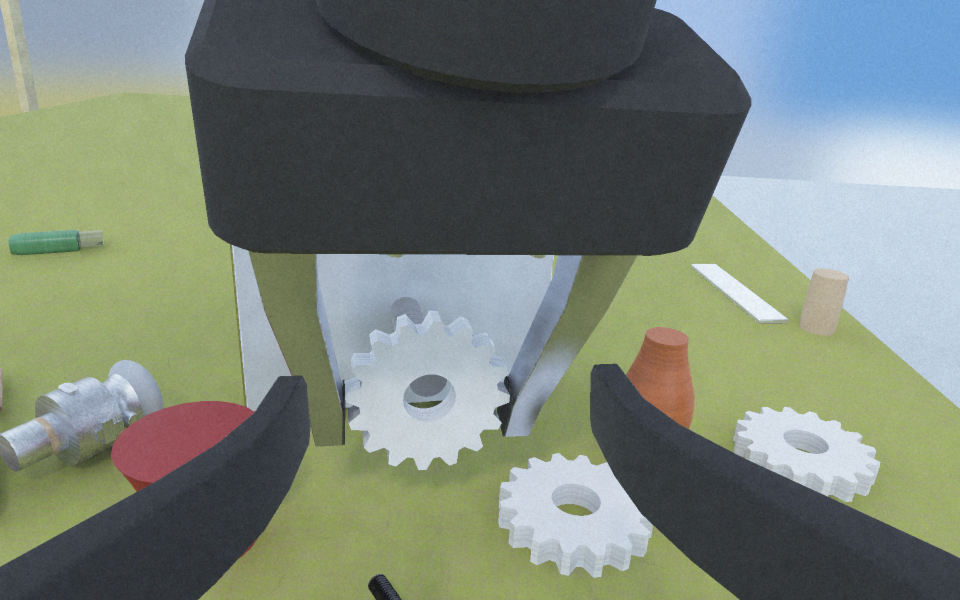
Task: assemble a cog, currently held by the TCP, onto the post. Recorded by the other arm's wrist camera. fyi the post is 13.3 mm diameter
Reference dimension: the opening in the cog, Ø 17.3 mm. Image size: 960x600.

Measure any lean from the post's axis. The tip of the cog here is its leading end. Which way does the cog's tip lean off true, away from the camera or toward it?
Away
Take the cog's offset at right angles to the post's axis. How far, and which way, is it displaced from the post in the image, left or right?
1.4 mm left
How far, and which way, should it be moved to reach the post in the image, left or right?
1.4 mm right
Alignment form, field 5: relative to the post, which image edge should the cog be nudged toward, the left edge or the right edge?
Right edge
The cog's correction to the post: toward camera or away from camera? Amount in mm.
Away from camera, 1.6 mm.
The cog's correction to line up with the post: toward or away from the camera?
Away
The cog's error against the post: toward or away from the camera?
Toward
